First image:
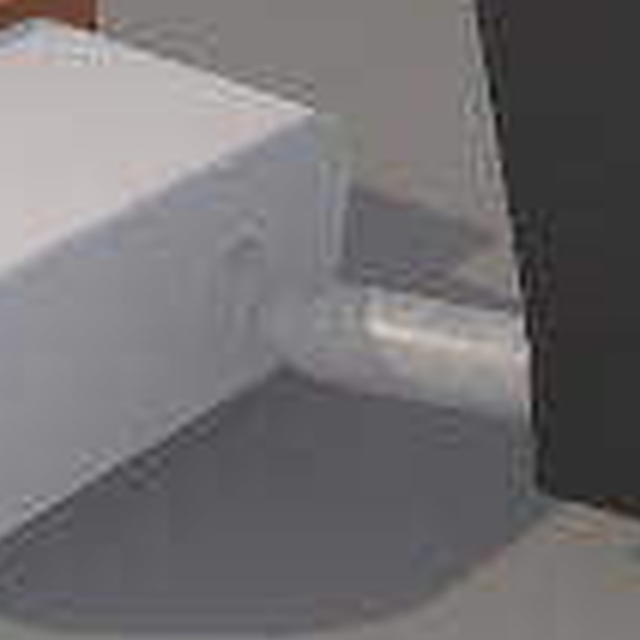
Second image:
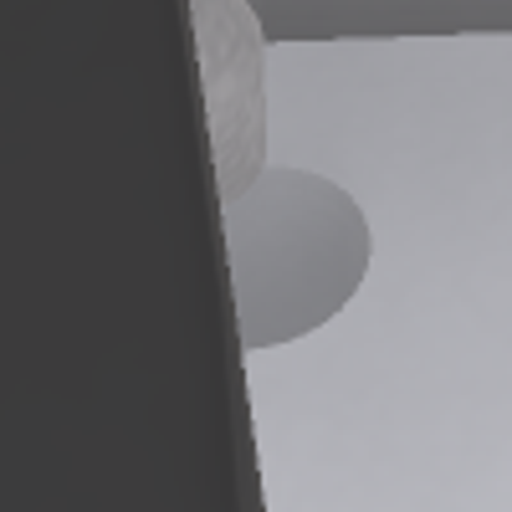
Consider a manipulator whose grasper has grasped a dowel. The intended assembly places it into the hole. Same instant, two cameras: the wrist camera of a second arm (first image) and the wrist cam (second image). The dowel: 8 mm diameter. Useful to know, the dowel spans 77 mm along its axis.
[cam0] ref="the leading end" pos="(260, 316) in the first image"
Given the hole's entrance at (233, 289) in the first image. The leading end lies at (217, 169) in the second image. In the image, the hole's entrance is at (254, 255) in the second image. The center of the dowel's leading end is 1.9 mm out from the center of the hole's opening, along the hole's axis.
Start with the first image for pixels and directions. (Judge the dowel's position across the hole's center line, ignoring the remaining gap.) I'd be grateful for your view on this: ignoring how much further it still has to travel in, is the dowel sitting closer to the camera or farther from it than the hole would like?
farther

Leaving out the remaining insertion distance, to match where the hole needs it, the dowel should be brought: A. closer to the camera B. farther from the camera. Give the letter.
A

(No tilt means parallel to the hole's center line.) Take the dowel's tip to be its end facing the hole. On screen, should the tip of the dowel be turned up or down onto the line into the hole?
up

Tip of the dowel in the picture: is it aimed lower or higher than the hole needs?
lower

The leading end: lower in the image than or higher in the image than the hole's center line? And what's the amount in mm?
lower, 1.3 mm

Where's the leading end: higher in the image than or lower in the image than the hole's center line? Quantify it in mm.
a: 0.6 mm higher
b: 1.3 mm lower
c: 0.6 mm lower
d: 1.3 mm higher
b

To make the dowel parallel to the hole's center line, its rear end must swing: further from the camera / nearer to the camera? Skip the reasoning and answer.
nearer
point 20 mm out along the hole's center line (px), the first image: (456, 377)
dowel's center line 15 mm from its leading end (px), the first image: (451, 354)
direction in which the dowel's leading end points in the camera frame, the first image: [-0.90, -0.18, 0.40]
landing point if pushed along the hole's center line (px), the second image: (222, 206)
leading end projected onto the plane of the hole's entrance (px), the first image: (240, 308)
